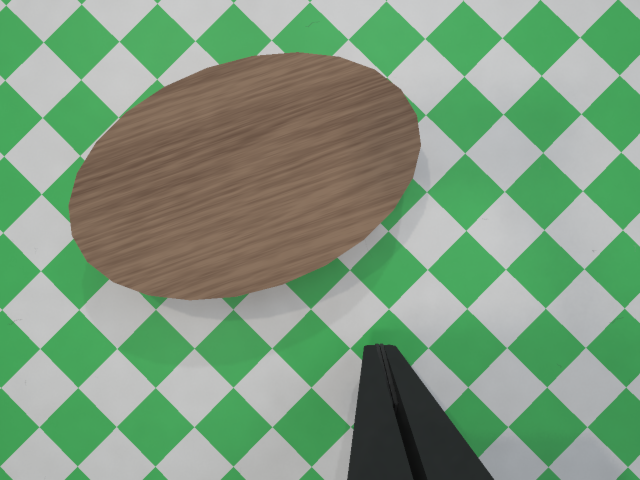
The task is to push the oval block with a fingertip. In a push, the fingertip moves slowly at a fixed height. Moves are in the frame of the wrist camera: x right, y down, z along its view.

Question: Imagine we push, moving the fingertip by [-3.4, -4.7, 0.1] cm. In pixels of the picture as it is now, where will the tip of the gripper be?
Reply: [283, 219]

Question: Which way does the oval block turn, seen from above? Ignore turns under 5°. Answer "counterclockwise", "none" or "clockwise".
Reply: none
